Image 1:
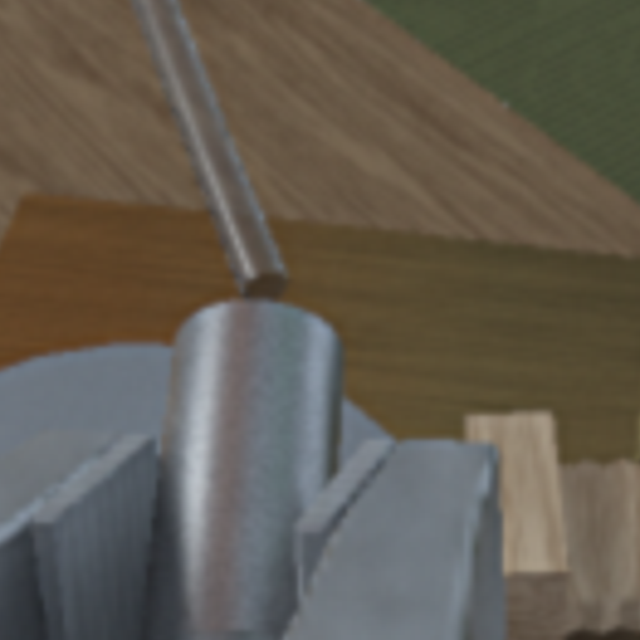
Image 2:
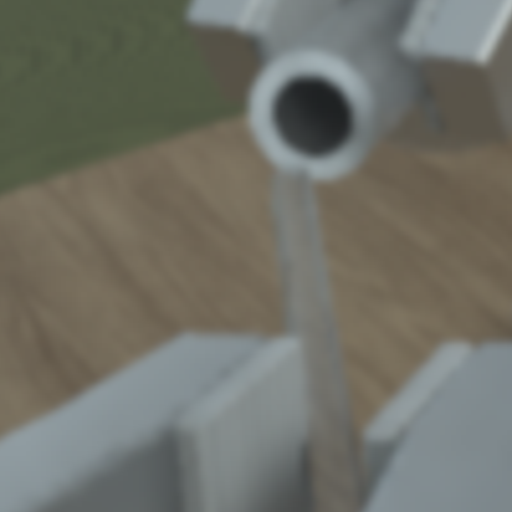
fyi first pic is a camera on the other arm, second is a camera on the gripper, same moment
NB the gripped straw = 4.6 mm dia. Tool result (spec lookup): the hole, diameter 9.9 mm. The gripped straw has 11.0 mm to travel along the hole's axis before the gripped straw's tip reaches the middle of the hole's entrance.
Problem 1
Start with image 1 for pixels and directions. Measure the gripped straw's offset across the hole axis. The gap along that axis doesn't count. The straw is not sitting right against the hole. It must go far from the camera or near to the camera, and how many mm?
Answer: Near to the camera, by 4 mm.
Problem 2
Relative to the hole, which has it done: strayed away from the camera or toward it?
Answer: away
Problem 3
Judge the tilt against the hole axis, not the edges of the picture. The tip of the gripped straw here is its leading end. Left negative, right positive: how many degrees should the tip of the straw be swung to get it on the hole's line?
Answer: -21°
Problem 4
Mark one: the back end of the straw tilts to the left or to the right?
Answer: left
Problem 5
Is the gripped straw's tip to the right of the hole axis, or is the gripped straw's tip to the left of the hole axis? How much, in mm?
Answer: 0 mm
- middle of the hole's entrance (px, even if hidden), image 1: (259, 356)
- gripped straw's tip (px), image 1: (265, 288)
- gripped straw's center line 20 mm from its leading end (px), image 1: (208, 143)
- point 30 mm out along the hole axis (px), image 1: (286, 107)
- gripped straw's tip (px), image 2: (290, 184)
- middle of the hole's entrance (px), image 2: (312, 116)
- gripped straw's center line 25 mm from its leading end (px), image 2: (302, 266)
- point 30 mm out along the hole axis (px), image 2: (216, 207)
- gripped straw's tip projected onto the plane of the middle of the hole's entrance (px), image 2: (322, 151)
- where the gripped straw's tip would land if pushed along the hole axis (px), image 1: (255, 385)
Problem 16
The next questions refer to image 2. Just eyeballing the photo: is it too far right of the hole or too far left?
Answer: It's too far right.
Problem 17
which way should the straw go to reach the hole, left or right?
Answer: left
